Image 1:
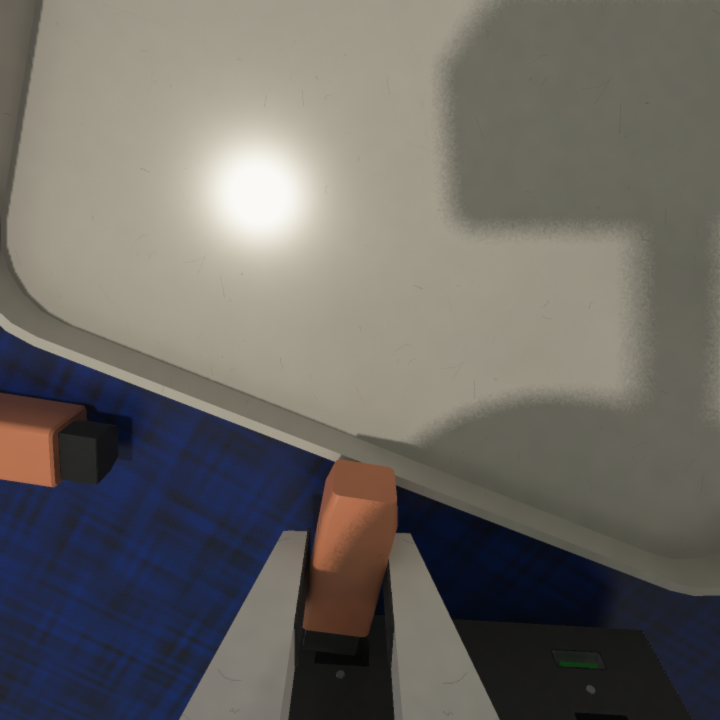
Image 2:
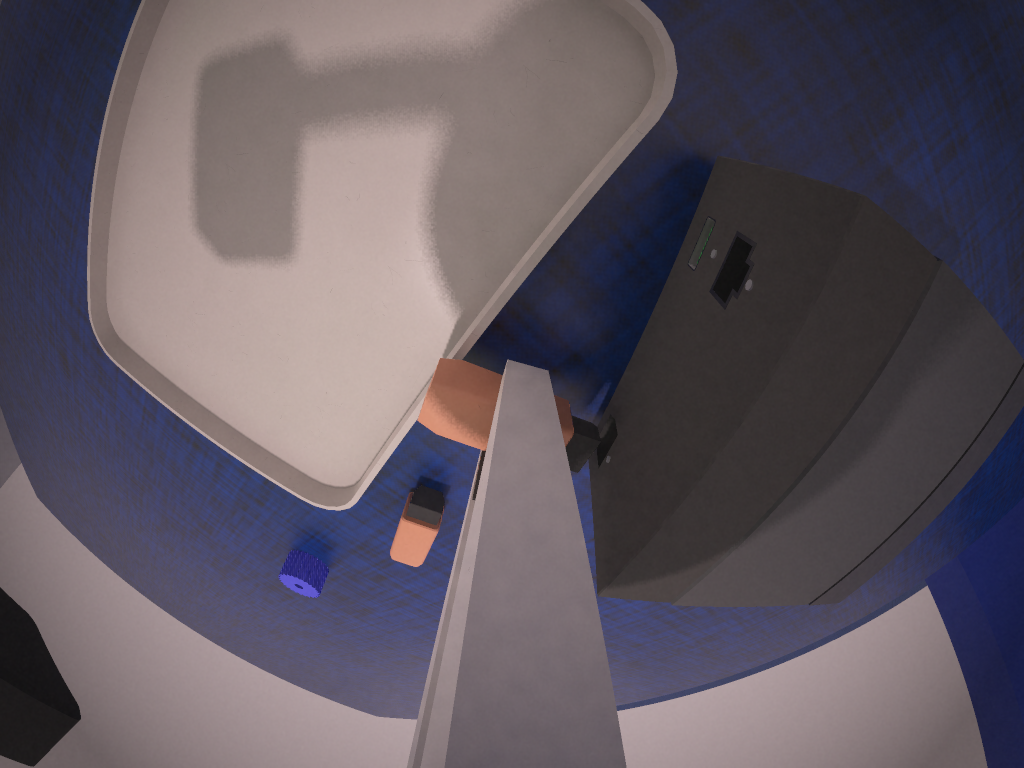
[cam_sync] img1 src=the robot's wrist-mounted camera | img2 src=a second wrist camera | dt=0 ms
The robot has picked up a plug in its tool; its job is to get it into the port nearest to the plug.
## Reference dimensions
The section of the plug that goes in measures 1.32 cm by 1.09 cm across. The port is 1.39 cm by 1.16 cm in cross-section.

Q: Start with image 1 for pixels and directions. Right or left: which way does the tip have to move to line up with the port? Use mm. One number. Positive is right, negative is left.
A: 3.5

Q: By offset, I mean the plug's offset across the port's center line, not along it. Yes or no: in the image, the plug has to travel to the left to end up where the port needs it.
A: No

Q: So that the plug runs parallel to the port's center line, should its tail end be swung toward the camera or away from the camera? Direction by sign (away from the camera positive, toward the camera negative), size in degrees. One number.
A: 3

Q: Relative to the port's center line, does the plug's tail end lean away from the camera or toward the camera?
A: toward

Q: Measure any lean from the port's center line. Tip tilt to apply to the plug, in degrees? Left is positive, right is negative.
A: -9°

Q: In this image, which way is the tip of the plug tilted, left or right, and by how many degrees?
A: Left, 9 degrees

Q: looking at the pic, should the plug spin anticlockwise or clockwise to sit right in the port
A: clockwise

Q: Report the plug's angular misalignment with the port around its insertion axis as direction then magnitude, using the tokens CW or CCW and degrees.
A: CCW 3
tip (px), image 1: [329, 634]
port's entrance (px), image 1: [343, 645]
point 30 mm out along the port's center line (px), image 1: [345, 552]
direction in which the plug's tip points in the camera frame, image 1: [-0.19, 0.90, 0.39]
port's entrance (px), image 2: [606, 438]
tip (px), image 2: [587, 445]
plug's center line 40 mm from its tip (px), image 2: [458, 399]
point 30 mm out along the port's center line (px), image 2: [507, 414]
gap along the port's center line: 4.6 mm
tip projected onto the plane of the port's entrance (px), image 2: [601, 449]
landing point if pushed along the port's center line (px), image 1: [329, 647]

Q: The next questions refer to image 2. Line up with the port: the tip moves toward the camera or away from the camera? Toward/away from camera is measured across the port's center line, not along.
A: toward

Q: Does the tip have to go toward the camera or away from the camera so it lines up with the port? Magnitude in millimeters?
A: toward, 1.6 mm
